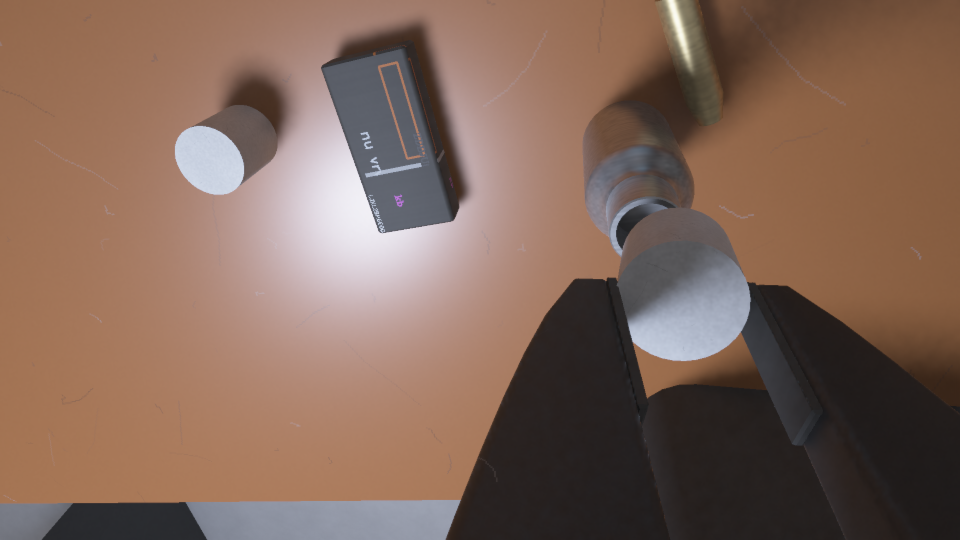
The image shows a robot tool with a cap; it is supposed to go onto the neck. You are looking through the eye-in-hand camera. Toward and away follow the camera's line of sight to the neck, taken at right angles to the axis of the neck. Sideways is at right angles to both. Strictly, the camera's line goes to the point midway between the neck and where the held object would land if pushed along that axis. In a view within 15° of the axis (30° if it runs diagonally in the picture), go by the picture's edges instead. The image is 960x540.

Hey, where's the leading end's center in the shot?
(675, 259)

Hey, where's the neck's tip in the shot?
(647, 232)

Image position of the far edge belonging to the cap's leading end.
(688, 306)

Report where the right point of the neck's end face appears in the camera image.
(686, 221)

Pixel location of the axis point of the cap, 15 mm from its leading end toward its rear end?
(678, 282)

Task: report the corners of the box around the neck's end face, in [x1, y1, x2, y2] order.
[609, 197, 687, 265]

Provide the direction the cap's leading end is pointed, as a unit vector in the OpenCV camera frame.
[0.26, -0.32, 0.91]

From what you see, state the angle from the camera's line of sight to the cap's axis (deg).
18°

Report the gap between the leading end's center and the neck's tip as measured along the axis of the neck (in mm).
11.9 mm

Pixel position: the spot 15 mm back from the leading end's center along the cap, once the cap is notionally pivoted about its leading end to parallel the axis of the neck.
(687, 296)

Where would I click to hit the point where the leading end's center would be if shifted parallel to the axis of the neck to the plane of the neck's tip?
(668, 234)

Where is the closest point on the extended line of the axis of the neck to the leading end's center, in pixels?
(653, 257)

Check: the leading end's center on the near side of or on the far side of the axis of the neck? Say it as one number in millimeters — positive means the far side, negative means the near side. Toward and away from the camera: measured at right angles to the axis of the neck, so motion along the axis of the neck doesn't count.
1.8

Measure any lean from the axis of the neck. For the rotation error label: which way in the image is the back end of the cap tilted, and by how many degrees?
Left, 4°

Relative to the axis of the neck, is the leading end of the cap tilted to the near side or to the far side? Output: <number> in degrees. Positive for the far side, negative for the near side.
13

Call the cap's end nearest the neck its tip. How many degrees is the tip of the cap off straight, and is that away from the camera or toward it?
13°, away from the camera
